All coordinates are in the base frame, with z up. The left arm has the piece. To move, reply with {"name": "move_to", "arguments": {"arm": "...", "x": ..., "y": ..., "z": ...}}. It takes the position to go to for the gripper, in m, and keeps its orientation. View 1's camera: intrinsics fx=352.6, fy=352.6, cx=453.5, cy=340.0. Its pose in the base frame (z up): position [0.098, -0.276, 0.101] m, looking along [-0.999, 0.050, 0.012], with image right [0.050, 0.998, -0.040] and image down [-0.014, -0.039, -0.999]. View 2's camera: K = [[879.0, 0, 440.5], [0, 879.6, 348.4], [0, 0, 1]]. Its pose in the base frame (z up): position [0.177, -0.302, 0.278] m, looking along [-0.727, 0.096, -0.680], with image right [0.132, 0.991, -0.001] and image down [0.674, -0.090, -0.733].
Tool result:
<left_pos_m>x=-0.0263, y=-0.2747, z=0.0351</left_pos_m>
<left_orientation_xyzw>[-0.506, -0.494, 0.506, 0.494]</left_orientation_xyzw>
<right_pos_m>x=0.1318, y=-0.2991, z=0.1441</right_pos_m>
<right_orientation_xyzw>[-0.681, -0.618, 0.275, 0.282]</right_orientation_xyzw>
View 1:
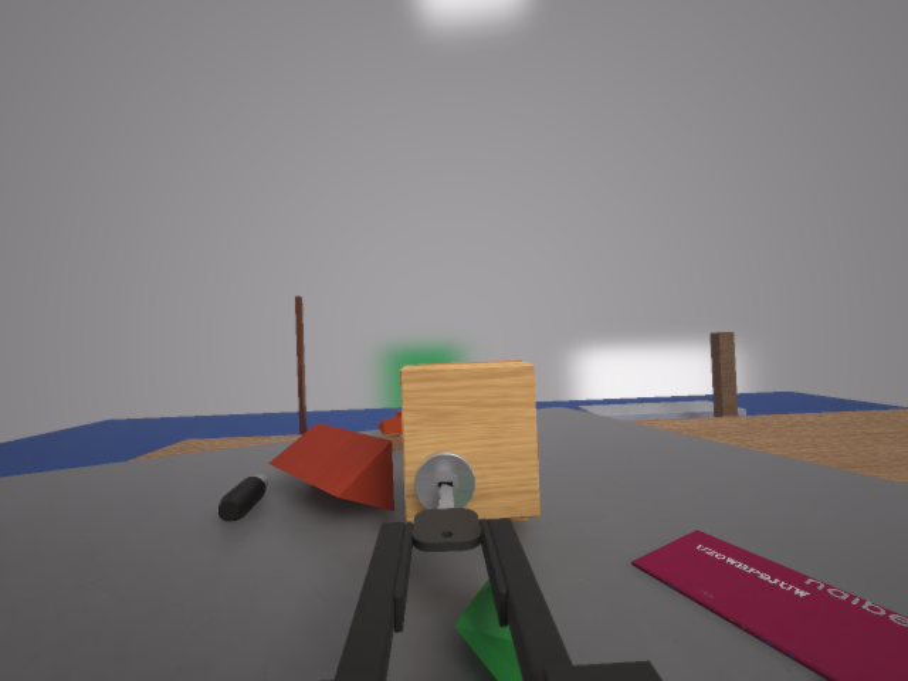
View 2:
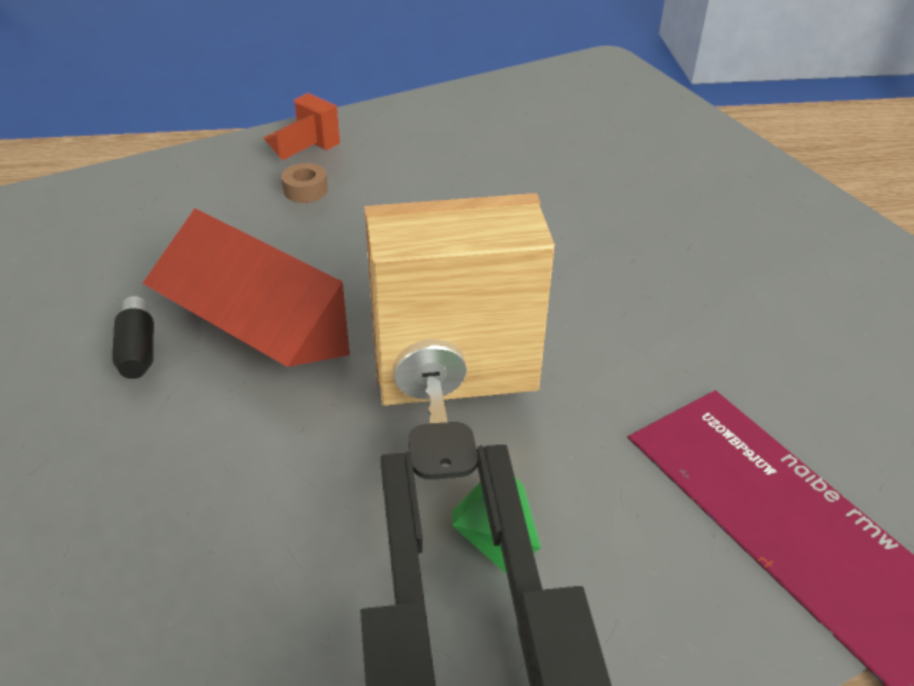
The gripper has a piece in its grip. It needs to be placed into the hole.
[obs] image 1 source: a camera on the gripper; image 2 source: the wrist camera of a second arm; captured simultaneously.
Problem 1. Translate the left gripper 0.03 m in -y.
{"name": "move_to", "arguments": {"arm": "left", "x": -0.0263, "y": -0.3047, "z": 0.0351}}

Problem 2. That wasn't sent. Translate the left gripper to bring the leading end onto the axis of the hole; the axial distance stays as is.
{"name": "move_to", "arguments": {"arm": "left", "x": -0.0263, "y": -0.2742, "z": 0.0356}}
